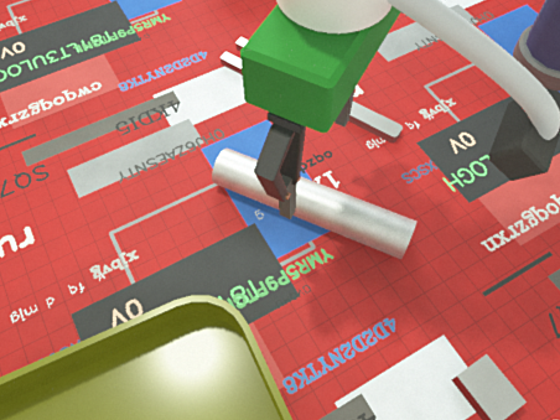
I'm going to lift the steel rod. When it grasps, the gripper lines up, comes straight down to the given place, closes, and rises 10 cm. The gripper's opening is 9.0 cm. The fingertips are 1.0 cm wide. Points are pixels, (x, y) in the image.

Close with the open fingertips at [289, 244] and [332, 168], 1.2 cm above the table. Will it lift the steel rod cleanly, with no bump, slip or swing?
Yes
